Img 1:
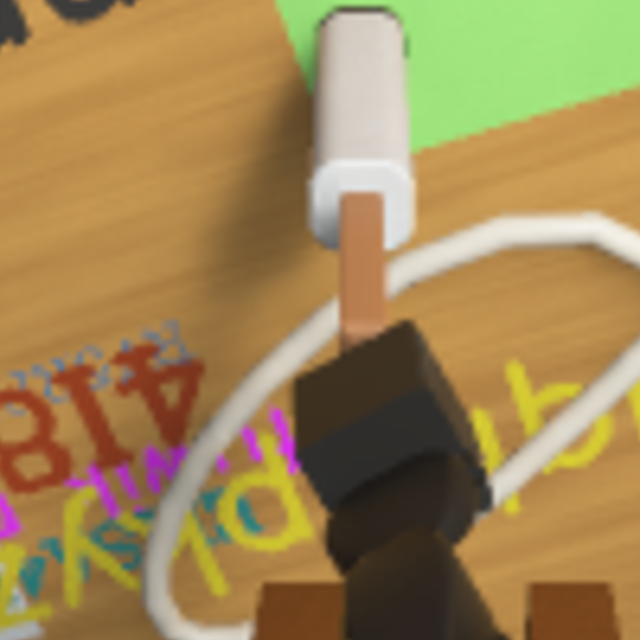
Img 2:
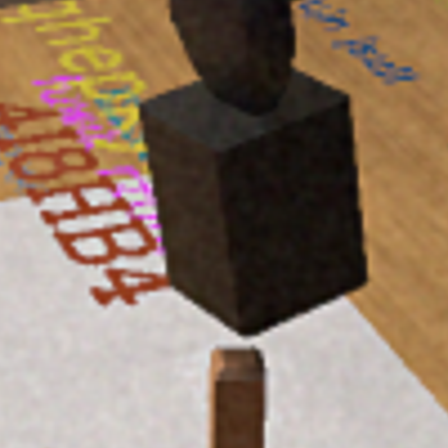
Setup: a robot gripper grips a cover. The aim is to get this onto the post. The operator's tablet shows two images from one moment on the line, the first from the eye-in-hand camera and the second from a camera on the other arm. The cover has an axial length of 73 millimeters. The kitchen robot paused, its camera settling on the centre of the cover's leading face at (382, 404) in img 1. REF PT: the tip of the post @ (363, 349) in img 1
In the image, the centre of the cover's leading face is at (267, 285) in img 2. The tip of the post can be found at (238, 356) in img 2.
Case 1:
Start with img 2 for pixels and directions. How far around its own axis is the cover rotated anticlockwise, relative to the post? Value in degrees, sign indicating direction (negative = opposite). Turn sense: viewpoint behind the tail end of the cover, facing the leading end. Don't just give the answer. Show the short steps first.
Across its leading end, its midline runs from (203, 313) to (329, 258)
Matched to the post, that would run from (192, 297) to (342, 273)
So it's rolled about 27° anticlockwise
=> 27

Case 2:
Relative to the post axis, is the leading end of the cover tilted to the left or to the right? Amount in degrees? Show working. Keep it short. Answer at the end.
Leading end at (267, 285)
20 mm back along its center line: (242, 100)
If it were straight, that would be at (276, 102)
The difference has a component of 33.7 px to the left
At about 10.74 px/mm, that's 33.7 / 10.74 = 3.1 mm
Its tail end leans asin(3.1 / 20) = 9° that way, so its leading end points to the right
=> Right, 9 deg

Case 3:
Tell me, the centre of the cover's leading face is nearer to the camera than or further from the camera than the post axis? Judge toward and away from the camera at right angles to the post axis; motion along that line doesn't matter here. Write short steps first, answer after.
Img 2: leading end at (267, 285), post at (238, 356)
Img 1: leading end at (382, 404), post at (363, 349)
Let g be the gap along the axis, d the offset away from img 2's camera, and s the offset to the right in img 2
s ≈ 2.6 mm
In img 2 it looks 7.2 mm out along the axis: 0.83 g + 0.56 d - 0.01 s = 7.2
In img 1 it looks 2.0 mm across the axis (right is positive): 0.99 d - 0.12 s = 2.0
Solving: g = 7.1 mm, d = 2.3 mm
=> Further

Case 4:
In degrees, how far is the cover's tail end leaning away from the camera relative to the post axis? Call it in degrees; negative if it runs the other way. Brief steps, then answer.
If it were straight, the cover would be seen about 58° from end-on
It's seen about 60° from end-on
Its tail end leans 60 - 58 = 2° further from the camera, so its leading end points nearer to the camera
=> 2

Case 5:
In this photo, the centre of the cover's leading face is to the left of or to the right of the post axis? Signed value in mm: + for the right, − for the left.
2.6

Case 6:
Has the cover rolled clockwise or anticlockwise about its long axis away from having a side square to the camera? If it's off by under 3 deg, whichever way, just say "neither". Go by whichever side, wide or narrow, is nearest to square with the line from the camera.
Anticlockwise

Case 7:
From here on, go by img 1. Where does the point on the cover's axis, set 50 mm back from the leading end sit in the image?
(419, 623)

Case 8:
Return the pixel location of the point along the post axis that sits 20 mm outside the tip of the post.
(364, 445)

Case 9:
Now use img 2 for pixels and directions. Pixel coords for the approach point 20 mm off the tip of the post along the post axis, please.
(244, 181)

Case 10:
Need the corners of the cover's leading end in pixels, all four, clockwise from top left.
(164, 285), (287, 232), (373, 284), (245, 342)

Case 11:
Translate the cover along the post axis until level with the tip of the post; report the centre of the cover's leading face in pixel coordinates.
(264, 344)

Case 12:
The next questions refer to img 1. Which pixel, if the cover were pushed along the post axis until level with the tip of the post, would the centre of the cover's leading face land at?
(381, 372)
